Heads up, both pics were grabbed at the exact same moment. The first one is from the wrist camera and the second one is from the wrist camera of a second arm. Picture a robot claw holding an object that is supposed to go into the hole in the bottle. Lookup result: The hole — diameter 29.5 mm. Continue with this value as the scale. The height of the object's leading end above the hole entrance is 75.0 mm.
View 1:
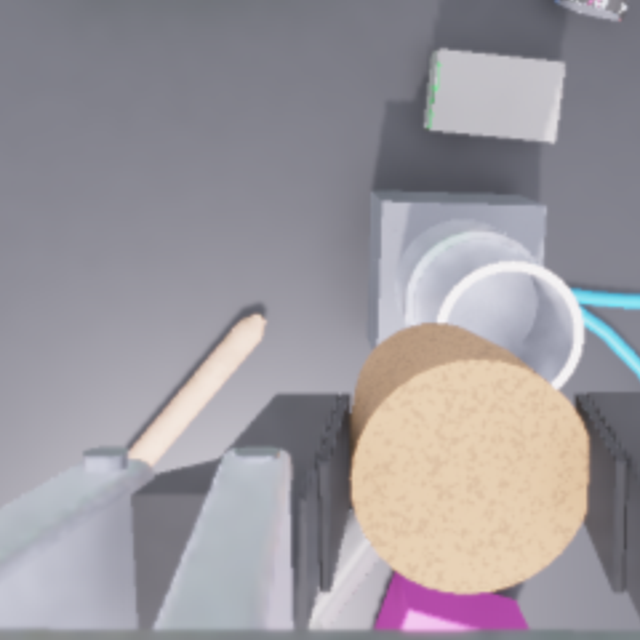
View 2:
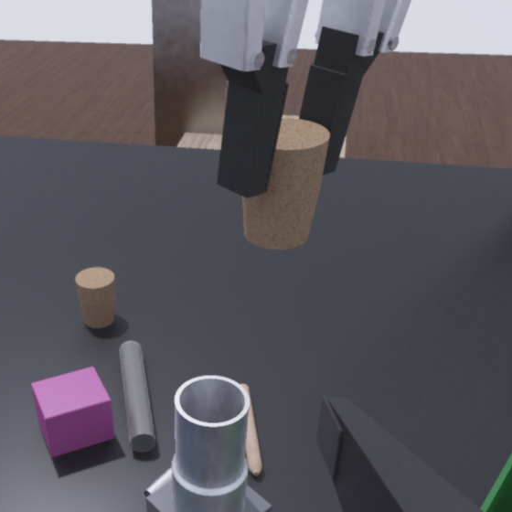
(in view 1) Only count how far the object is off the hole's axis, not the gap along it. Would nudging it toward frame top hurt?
Yes
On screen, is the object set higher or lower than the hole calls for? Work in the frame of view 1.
higher
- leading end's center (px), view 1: (432, 399)
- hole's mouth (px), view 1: (509, 336)
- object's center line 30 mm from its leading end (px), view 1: (461, 456)
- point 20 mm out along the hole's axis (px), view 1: (528, 355)
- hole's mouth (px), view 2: (212, 399)
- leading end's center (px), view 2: (275, 233)
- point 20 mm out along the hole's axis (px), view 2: (213, 365)
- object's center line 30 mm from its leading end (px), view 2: (283, 159)
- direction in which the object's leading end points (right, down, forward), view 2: [0.03, 0.78, 0.62]
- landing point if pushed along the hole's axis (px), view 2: (261, 378)
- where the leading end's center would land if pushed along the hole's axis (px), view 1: (388, 313)
